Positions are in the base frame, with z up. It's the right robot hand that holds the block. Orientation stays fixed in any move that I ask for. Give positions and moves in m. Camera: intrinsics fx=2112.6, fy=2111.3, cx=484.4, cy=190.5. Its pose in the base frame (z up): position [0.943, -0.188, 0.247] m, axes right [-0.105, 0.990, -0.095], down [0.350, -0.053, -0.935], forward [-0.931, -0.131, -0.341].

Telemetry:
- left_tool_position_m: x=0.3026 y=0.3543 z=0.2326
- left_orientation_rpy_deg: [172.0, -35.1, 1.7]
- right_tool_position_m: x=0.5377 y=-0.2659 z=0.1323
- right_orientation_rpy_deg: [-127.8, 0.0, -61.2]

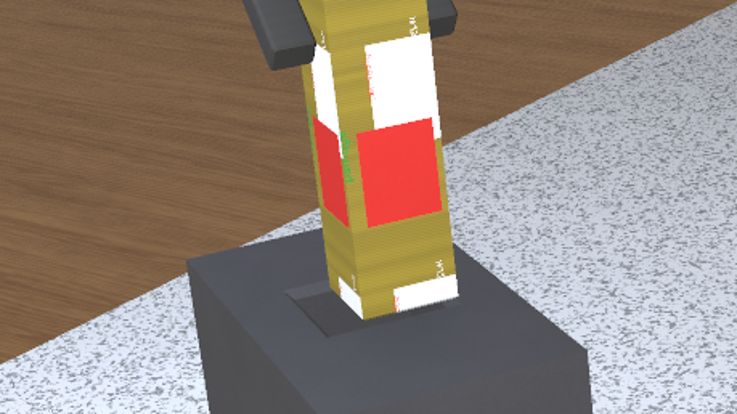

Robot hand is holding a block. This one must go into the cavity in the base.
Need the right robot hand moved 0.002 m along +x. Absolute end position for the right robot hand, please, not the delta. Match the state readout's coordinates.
x=0.5397 y=-0.2659 z=0.1323
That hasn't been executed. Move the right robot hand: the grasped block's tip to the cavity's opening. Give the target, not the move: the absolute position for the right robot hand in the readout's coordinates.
x=0.5232 y=-0.2739 z=0.1257
